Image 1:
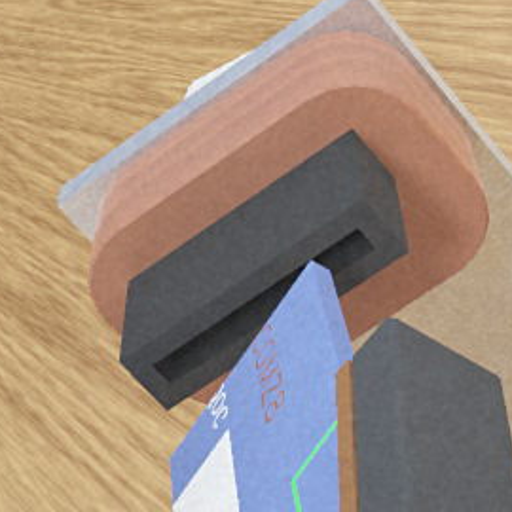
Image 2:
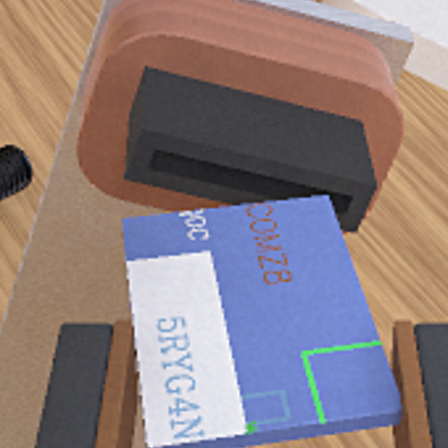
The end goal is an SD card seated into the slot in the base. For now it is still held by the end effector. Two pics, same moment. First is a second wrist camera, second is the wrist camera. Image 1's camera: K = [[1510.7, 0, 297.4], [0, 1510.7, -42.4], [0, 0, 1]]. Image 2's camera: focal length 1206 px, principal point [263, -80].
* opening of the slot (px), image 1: [262, 307]
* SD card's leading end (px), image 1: [248, 364]
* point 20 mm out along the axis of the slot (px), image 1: [266, 448]
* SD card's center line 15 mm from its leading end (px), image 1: [264, 460]
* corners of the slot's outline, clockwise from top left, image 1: [152, 365], [357, 227], [375, 248], [170, 384]
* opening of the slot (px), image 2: [251, 182]
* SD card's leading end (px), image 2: [226, 212]
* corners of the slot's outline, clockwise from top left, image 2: [154, 149], [353, 196], [345, 215], [147, 168]
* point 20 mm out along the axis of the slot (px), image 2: [261, 300]
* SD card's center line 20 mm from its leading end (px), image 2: [256, 339]
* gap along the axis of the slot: 5 mm
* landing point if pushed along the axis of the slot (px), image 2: [225, 187]
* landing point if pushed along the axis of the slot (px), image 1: [248, 333]
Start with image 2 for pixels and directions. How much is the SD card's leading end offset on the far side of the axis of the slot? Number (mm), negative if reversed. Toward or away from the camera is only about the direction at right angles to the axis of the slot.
0
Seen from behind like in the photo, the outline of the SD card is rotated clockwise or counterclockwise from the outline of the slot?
counterclockwise
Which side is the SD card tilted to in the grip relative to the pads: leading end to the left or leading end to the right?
left
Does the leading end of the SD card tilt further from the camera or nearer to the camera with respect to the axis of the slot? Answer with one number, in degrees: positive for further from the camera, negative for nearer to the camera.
-1
